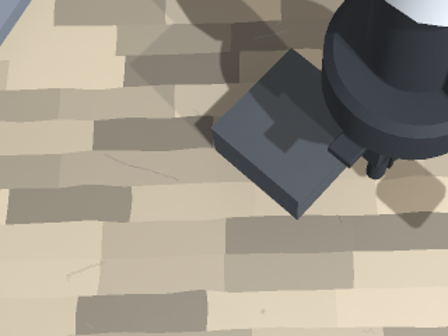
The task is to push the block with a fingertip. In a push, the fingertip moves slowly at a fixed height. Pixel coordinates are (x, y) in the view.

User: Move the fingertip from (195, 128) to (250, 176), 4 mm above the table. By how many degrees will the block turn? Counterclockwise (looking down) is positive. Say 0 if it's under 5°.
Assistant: 28
